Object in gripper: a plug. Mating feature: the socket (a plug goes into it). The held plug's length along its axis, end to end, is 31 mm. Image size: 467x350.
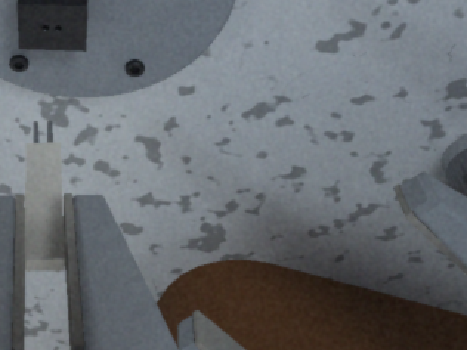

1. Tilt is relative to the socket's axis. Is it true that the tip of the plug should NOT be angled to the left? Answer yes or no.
yes
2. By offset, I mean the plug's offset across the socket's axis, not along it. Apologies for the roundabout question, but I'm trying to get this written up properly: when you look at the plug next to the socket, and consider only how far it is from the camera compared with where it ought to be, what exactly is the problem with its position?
It's too far from the camera
